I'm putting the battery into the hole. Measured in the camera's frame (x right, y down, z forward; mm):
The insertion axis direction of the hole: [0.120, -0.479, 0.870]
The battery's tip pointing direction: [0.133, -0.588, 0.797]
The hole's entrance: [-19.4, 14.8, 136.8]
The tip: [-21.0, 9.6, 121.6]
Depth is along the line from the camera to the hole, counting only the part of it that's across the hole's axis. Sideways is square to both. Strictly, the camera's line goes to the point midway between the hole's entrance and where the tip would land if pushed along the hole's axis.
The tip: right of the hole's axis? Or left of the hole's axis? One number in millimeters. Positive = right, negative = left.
-5.1

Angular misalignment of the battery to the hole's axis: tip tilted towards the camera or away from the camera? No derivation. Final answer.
Towards

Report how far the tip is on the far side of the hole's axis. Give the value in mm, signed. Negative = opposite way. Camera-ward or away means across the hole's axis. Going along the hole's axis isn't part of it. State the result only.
-10.7
